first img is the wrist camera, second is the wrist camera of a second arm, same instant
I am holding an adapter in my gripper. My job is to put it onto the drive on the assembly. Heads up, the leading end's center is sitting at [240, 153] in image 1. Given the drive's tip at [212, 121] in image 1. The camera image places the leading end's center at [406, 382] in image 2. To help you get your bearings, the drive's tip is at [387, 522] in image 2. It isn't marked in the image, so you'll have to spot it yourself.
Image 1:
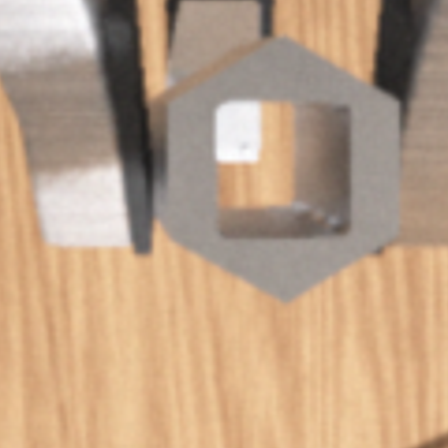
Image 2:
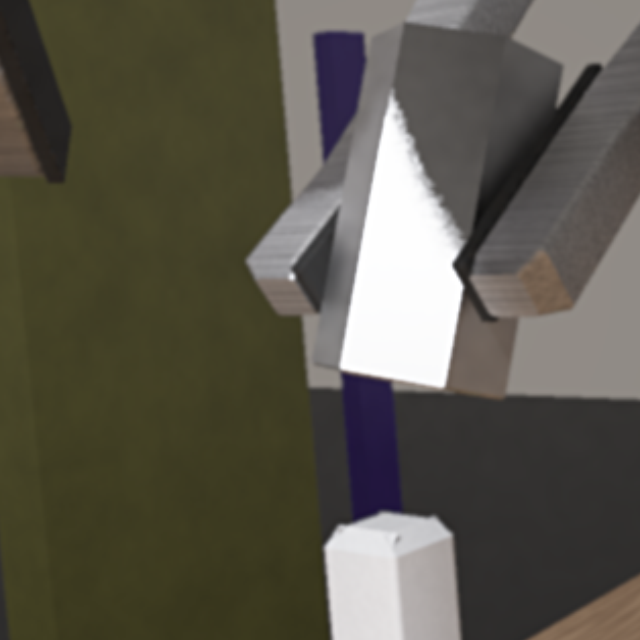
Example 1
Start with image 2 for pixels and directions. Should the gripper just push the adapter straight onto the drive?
No. Tilt the adapter's rear end 15° to the left and 8° nearer to the camera, pivoting on its leading end. Move the adapter 3.0 mm to the left and 1.1 mm further from the camera. Then push it straight on.
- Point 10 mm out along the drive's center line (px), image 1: [209, 151]
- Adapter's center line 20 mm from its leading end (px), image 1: [264, 163]
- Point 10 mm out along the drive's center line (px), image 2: [379, 424]
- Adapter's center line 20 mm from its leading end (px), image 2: [442, 183]
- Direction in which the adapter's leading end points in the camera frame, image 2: [-0.18, 0.98, -0.05]
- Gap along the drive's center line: 14.2 mm
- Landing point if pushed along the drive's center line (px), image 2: [417, 522]
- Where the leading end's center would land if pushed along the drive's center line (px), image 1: [241, 110]

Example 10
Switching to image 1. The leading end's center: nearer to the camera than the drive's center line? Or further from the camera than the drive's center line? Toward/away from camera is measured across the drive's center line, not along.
Nearer

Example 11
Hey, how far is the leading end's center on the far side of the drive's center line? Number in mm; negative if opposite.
-1.3
